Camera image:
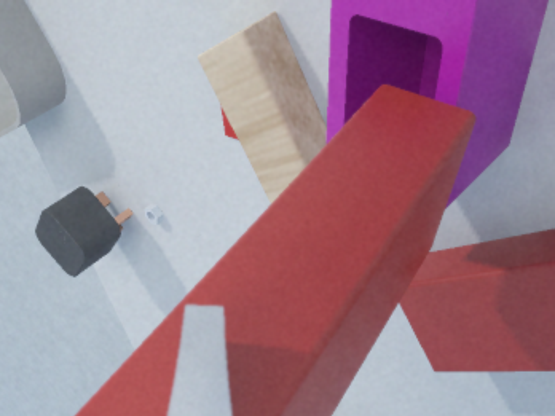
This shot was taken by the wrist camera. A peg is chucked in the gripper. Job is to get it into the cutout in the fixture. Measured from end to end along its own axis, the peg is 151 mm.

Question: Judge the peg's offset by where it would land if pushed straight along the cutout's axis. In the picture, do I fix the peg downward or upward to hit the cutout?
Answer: Fix it upward in the picture.
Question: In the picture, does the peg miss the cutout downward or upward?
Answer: It misses downward in the picture.
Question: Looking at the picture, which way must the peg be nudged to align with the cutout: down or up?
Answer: Up
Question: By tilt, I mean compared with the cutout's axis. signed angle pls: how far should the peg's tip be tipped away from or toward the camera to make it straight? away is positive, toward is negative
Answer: -11°
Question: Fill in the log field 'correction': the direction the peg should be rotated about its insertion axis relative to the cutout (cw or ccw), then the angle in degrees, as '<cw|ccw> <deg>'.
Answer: ccw 5
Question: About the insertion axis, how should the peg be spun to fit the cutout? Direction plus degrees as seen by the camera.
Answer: CCW 5°
